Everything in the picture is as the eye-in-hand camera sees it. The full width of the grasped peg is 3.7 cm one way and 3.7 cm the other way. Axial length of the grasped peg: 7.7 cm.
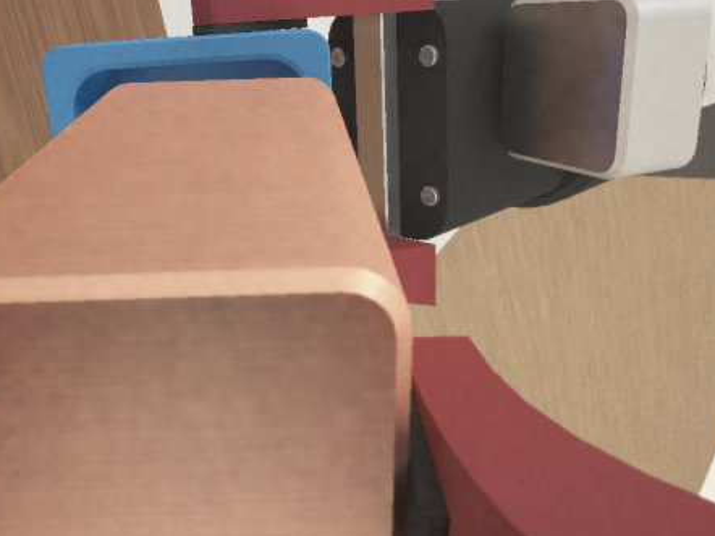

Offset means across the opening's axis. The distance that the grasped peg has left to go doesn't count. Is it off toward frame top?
Yes
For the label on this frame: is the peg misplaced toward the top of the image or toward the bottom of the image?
Top
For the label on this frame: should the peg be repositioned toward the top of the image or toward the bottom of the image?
Bottom
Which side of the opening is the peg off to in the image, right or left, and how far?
Right, 6 mm
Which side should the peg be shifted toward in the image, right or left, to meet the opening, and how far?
Left, 6 mm
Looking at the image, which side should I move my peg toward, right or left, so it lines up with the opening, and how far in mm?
Left, 6 mm
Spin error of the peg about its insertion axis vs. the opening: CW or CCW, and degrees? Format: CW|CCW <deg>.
CW 1.9
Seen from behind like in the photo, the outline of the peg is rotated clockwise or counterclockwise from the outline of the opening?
clockwise
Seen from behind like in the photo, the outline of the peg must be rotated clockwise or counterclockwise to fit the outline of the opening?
counterclockwise
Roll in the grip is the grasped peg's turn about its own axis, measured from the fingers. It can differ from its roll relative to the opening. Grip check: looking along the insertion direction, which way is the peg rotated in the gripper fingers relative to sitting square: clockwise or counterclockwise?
Counterclockwise
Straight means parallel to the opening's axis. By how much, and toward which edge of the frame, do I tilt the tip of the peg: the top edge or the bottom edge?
5.1° toward the bottom edge
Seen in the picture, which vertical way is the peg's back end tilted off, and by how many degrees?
Down, 5.1°
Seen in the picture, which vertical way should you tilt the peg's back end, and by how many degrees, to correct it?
Up, 5.1°
